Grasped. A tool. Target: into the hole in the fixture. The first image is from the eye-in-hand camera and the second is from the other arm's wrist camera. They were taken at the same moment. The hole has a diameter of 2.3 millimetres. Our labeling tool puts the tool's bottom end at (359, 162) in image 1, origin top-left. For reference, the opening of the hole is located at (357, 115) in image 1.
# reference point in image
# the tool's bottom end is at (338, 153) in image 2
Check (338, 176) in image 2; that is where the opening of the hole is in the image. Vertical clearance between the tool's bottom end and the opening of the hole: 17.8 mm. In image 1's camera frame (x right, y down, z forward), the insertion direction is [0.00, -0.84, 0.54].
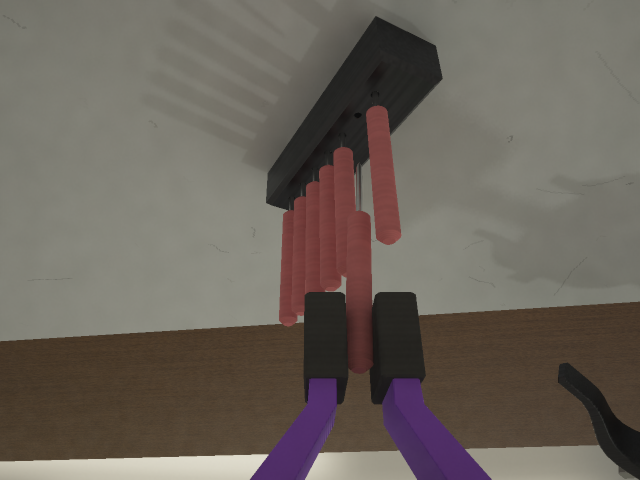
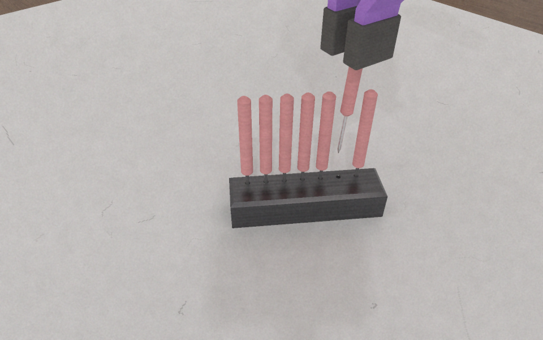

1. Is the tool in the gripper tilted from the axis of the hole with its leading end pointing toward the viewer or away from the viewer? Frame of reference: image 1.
Away
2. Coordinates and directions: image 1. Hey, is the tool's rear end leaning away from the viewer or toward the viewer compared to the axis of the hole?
Toward
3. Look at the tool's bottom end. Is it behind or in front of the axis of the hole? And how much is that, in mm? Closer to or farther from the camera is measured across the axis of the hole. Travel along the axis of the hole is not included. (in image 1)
Behind, 2.3 mm
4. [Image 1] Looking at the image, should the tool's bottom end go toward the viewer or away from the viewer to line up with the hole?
Toward
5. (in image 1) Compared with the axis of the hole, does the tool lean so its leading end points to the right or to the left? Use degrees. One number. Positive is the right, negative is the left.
2
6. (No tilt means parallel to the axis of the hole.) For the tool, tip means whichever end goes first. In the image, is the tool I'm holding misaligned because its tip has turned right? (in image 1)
Yes
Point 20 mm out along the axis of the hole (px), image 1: (361, 162)
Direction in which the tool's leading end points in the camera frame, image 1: [0.06, -0.76, 0.65]
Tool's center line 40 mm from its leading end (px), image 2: (352, 82)
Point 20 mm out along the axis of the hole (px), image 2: (342, 148)
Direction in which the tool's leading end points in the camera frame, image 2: [-0.09, 0.83, 0.56]
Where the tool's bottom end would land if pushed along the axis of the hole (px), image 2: (334, 178)
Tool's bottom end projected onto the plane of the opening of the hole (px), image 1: (356, 121)
